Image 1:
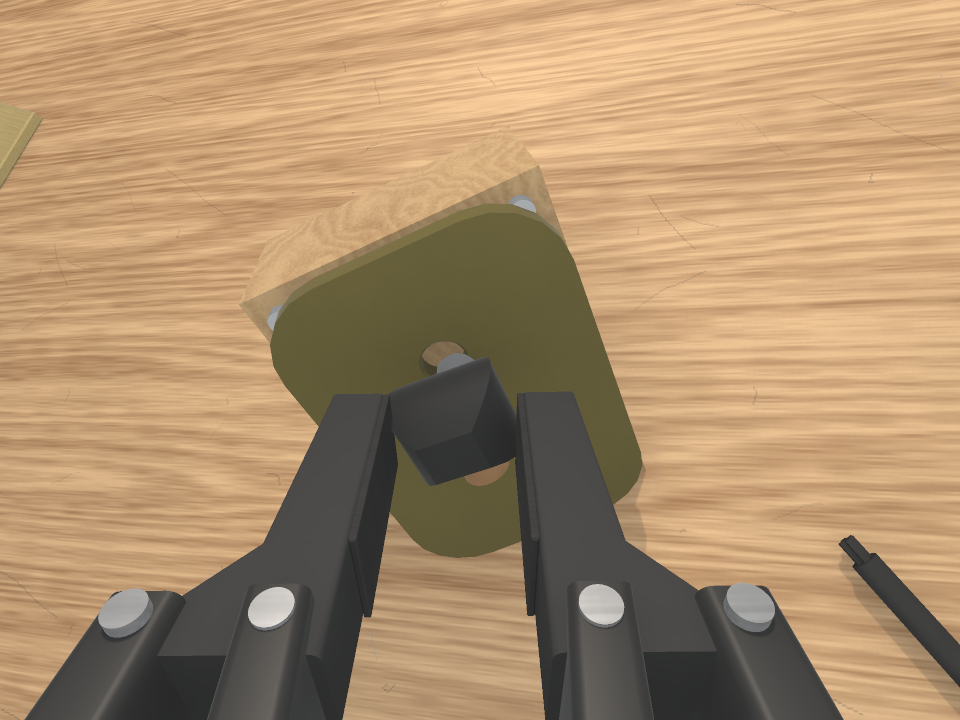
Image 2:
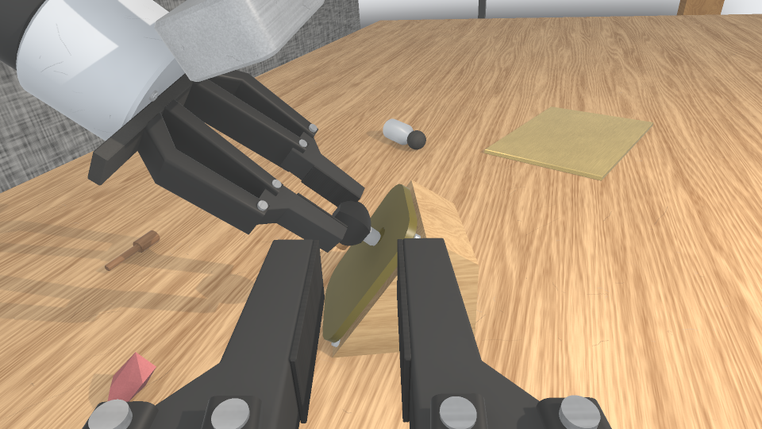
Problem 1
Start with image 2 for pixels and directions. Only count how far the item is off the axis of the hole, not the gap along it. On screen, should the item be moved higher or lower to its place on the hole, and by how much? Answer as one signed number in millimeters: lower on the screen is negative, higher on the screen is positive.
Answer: +3 mm
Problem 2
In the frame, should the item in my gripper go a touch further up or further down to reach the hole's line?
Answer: up
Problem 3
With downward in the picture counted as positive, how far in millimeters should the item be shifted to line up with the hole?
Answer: -3 mm
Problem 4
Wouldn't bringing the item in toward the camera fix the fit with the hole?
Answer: No
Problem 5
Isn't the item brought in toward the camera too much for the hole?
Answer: Yes
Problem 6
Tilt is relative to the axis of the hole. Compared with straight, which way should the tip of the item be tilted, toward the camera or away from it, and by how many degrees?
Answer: Away from the camera, 3°
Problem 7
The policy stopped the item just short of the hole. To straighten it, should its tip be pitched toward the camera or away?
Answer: Its tip should be pitched away from the camera.
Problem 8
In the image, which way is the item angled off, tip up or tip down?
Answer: Tip down
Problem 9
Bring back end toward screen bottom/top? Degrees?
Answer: Toward screen bottom, 7°
